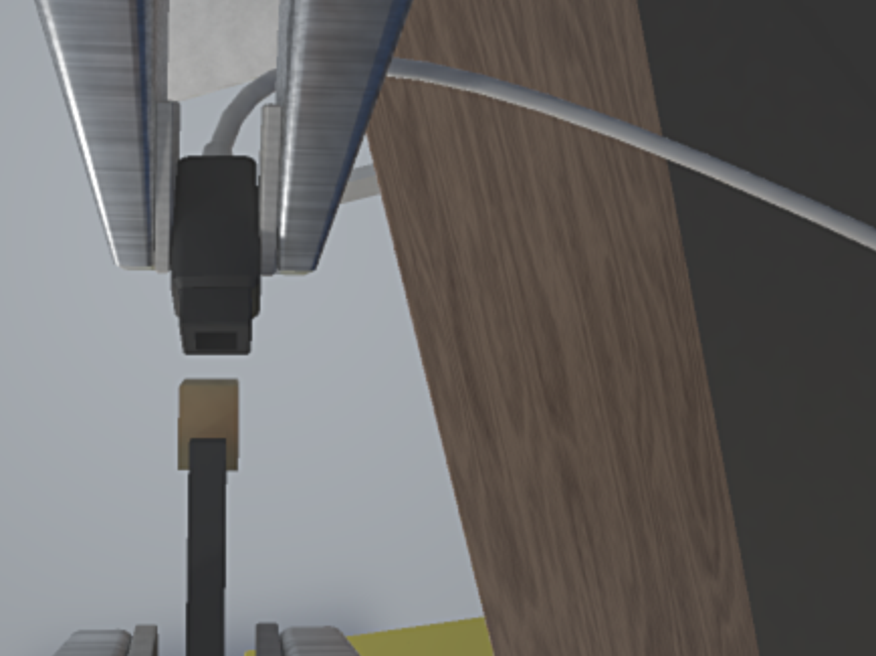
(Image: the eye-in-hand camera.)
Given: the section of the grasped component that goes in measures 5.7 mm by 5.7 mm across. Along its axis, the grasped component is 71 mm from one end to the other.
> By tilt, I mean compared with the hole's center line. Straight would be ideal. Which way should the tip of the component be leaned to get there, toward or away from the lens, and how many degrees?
Away from the lens, 29°
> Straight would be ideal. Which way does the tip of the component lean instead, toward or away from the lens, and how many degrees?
Toward the lens, 29°
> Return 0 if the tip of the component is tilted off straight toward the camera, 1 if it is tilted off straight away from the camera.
0
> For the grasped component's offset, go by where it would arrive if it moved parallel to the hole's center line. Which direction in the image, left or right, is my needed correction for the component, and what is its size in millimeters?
Right, 0.7 mm
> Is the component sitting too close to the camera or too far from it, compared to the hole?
Too close
